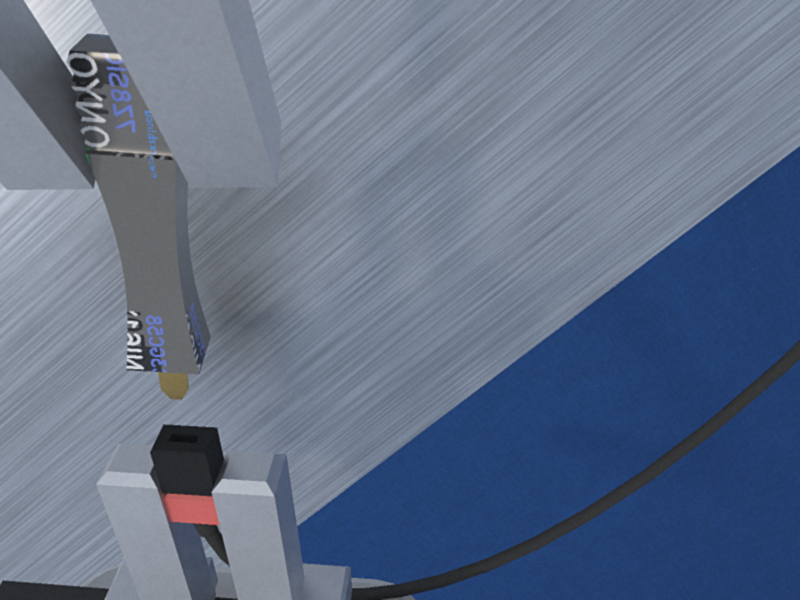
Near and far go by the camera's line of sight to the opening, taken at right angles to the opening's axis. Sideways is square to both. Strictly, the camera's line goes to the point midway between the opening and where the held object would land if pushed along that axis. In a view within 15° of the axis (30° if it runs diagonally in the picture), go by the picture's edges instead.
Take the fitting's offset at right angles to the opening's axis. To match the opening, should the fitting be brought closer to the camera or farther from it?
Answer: Closer
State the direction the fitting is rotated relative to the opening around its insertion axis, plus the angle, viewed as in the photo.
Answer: counterclockwise, 5°
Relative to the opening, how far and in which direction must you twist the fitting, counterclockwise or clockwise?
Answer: Twist it 5° clockwise.
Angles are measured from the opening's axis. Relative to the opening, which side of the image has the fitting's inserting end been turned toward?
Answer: Left
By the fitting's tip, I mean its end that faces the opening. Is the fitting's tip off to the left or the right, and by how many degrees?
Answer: The left, 4°
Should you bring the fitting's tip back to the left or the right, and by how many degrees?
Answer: The right, 4°
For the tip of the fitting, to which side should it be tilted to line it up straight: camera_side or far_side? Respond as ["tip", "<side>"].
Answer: ["tip", "camera_side"]
